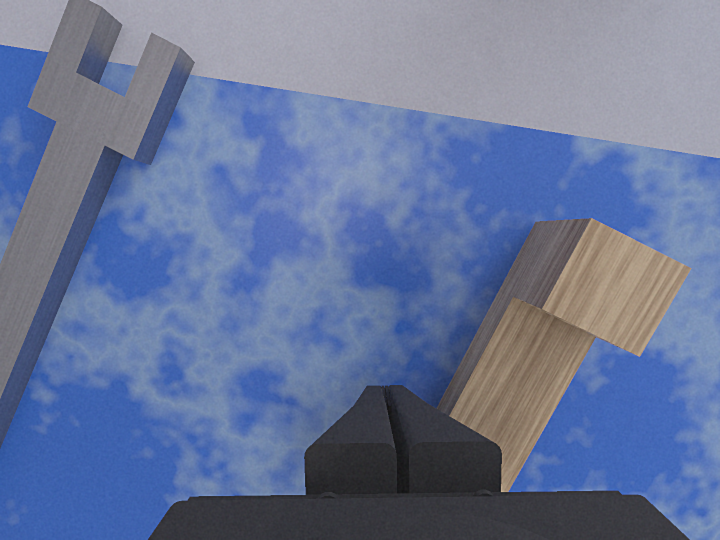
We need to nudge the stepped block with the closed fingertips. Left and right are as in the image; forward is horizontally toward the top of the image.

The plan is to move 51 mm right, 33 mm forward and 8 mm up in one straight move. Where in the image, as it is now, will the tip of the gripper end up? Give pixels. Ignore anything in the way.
(517, 332)

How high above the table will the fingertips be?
18 mm

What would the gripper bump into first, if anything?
The stepped block
